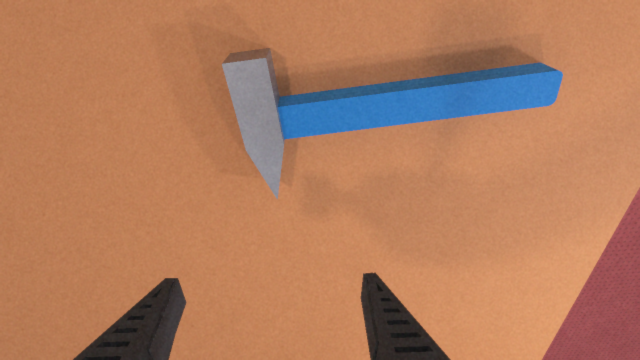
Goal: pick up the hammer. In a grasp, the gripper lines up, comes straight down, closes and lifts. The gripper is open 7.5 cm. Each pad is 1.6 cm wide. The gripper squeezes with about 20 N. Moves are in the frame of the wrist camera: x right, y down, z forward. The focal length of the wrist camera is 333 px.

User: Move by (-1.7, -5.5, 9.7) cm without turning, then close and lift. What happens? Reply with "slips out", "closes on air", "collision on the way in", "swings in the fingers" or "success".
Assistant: closes on air

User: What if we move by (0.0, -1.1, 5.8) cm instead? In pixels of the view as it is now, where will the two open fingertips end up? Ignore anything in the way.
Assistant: (223, 238) and (349, 236)

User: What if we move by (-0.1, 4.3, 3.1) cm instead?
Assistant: (206, 354) and (352, 350)
